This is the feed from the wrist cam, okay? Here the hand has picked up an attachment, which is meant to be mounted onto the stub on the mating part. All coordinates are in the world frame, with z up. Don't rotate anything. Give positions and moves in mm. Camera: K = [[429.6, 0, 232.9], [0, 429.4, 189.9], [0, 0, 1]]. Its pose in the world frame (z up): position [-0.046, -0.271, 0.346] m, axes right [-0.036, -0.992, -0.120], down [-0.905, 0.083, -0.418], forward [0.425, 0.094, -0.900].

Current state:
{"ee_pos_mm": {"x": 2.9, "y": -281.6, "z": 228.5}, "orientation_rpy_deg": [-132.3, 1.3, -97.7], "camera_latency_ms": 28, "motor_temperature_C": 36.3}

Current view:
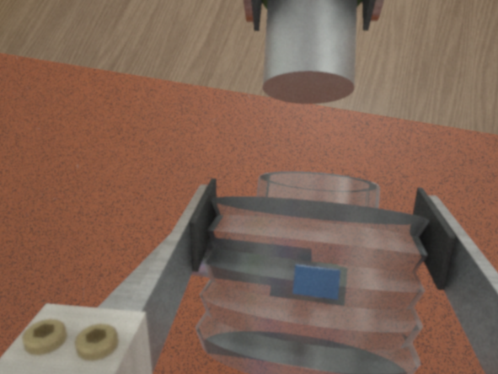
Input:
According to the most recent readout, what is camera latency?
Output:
28 ms
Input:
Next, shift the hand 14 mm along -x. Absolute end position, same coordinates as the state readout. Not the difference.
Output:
{"x": -11.1, "y": -281.6, "z": 228.5}
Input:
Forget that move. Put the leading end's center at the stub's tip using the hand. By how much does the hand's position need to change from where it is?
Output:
{"x": 25.4, "y": 0.4, "z": 9.1}
